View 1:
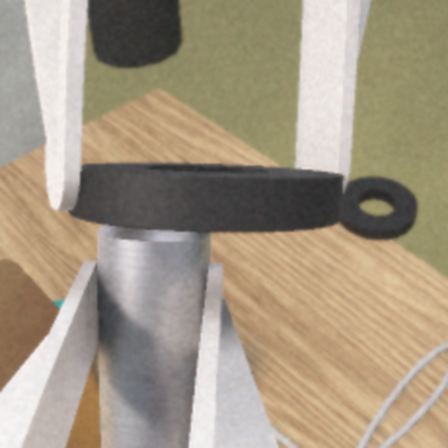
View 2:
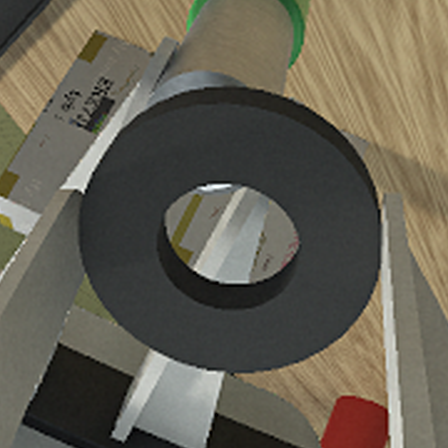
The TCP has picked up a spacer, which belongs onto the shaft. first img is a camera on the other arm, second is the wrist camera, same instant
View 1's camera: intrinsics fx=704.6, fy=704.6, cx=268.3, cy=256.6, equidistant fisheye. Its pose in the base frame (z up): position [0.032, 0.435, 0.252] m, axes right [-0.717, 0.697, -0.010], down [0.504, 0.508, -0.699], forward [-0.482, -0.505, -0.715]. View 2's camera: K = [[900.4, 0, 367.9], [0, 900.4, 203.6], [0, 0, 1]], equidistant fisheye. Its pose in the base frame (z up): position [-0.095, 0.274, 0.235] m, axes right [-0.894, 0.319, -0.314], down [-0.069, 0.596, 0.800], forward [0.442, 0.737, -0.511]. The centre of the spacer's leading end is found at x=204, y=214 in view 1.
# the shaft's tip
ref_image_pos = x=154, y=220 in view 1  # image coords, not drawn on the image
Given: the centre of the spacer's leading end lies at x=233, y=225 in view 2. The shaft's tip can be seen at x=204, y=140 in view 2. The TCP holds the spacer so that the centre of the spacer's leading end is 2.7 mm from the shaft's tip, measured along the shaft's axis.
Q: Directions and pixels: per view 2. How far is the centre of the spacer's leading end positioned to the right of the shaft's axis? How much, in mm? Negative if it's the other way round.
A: 7.6
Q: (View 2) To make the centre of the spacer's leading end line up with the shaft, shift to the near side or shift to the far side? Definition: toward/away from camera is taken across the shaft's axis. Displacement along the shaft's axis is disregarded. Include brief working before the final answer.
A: View 2: leading end at x=233, y=225, shaft at x=204, y=140
View 1: leading end at x=204, y=214, shaft at x=154, y=220
Let g be the gap along the axis, d the offset away from view 2's camera, and s the offset to the right in view 2
s ≈ 7.6 mm
In view 2 it looks 10.4 mm out along the axis: 0.42 g + 0.9 d - 0.06 s = 10.4
In view 1 it looks 1.3 mm out along the axis: 0.99 g - 0.14 d + 0.01 s = 1.3
Solving: g = 2.8 mm, d = 10.8 mm
Final answer: Near side
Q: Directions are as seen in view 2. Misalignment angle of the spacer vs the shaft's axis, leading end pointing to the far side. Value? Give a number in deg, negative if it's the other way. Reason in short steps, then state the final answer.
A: If it were straight, the spacer would be seen about 30° from end-on
It's seen about 29° from end-on
Its rear end leans 30 - 29 = 1° to the near side, so its leading end points to the far side
Final answer: 1
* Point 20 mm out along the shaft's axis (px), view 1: x=158, y=106
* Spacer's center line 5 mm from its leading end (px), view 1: x=205, y=183
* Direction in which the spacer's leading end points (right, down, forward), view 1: [-0.04, 0.98, 0.17]
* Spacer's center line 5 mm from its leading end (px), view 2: x=229, y=241
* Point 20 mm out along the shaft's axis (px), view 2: x=181, y=204
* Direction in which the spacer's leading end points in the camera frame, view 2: [-0.02, -0.45, 0.89]
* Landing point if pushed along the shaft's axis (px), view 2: x=235, y=216
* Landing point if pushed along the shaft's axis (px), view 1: x=204, y=230
